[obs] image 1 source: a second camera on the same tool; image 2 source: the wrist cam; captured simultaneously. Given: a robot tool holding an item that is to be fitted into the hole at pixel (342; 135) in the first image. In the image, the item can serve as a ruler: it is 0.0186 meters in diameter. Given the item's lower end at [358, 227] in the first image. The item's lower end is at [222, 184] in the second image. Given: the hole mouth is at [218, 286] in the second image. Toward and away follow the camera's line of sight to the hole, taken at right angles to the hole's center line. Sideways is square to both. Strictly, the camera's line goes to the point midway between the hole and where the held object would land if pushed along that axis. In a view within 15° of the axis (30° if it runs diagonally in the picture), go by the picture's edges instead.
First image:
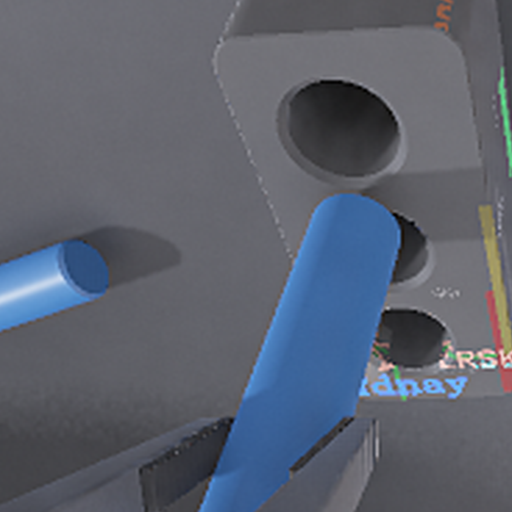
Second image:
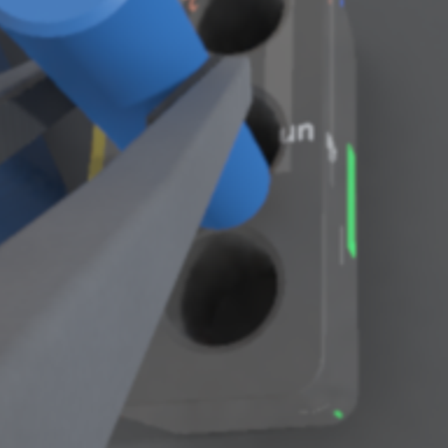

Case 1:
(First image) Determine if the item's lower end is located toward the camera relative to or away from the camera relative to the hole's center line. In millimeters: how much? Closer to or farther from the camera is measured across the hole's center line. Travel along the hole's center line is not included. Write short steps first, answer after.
The first image: leading end at [358, 227], hole at [342, 135]
The second image: leading end at [222, 184], hole at [218, 286]
Let g be the gap along the axis, d the offset away from the first image's camera, and s the offset to the right in the first image
s ≈ 7.2 mm
In the first image it looks 17.0 mm out along the axis: 0.6 g + 0.8 d - 0.03 s = 17.0
In the second image it looks -14.5 mm across the axis (down is positive): -0.95 d + 0.31 s = -14.5
Solving: g = 5.2 mm, d = 17.6 mm
Answer: Away, 17.6 mm
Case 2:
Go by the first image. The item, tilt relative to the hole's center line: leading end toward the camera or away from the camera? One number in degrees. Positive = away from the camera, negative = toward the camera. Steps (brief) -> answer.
If it were straight, the item would be seen about 42° from end-on
It's seen about 40° from end-on
Its back end leans 42 - 40 = 2° toward the camera, so its leading end points away from the camera
Answer: 2
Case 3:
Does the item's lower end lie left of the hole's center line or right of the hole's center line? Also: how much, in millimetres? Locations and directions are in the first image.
Right, 7.2 mm
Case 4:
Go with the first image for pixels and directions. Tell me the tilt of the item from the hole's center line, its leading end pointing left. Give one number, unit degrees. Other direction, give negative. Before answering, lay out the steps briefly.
Leading end at [358, 227]
50 mm back along its center line: [301, 401]
If it were straight, that would be at [316, 410]
The difference has a component of 16.7 px left
At about 5.88 px/mm, that's 16.7 / 5.88 = 2.8 mm
Its back end leans asin(2.8 / 50) = 3° that way, so its leading end points right
Answer: -3
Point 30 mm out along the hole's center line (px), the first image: [316, 234]
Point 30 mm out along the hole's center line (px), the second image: [176, 248]
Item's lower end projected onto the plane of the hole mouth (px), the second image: [227, 191]
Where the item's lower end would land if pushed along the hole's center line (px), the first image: [361, 212]
